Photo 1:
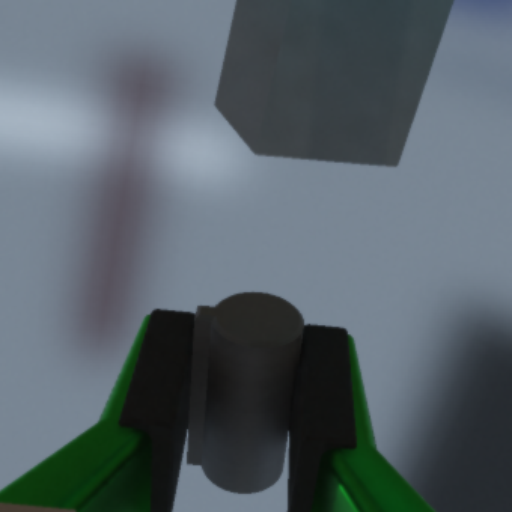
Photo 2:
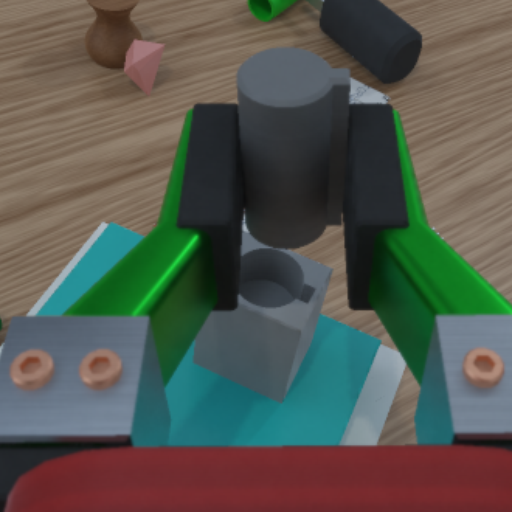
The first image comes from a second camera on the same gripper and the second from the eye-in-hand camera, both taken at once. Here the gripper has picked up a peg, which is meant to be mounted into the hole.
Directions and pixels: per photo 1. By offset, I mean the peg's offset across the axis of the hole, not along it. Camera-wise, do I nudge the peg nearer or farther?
farther
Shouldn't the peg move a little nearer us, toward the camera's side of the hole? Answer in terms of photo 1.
No
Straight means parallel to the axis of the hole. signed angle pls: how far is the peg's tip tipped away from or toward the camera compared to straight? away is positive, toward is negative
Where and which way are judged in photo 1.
-4°
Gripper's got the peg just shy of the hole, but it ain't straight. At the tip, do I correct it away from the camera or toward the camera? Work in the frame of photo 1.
Away
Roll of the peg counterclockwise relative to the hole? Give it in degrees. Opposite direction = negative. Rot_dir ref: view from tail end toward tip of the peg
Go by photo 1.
23
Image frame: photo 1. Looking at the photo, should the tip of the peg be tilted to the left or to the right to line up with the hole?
To the right.
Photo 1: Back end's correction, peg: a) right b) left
b
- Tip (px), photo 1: (258, 315)
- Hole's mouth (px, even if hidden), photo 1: (303, 137)
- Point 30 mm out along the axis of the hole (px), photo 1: (259, 298)
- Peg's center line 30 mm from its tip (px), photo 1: (243, 448)
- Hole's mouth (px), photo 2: (268, 277)
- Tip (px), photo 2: (286, 220)
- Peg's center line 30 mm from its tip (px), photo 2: (285, 92)
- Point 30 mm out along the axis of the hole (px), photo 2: (286, 186)
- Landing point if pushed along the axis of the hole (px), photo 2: (268, 306)
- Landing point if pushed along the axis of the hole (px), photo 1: (302, 153)
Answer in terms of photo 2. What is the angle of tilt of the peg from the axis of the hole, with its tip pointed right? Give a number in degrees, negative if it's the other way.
8
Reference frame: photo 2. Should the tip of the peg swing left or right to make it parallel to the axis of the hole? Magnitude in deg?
Left, 8°
